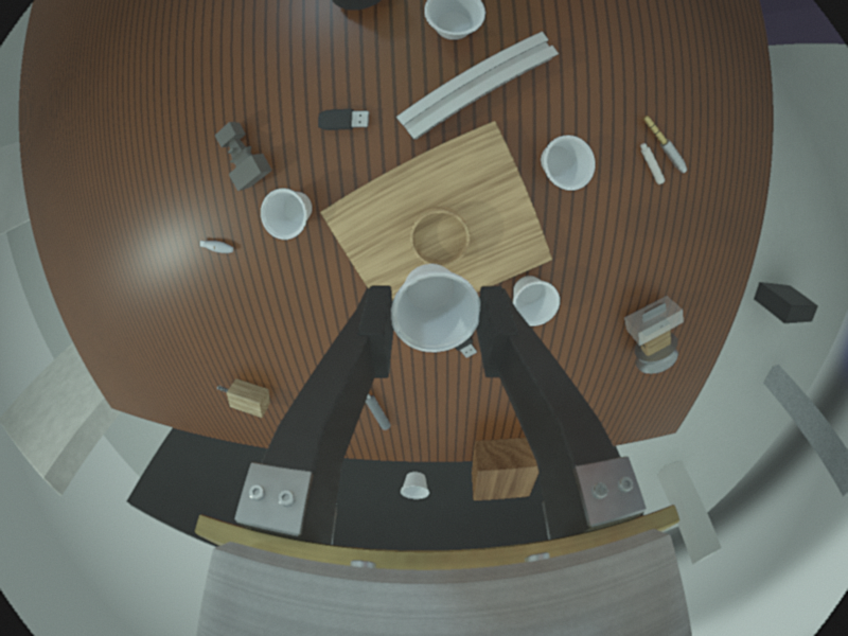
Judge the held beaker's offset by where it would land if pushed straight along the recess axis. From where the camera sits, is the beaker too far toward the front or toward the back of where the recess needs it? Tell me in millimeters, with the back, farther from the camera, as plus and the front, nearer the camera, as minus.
+6.6 mm
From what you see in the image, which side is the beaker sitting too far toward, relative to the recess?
The left
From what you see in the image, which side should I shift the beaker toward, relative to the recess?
The right
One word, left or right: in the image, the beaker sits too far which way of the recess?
left
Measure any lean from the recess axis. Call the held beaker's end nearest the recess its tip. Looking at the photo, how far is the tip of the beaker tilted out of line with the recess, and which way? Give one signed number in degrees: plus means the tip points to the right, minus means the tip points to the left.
-7°
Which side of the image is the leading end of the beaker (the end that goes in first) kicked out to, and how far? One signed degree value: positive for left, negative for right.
7°
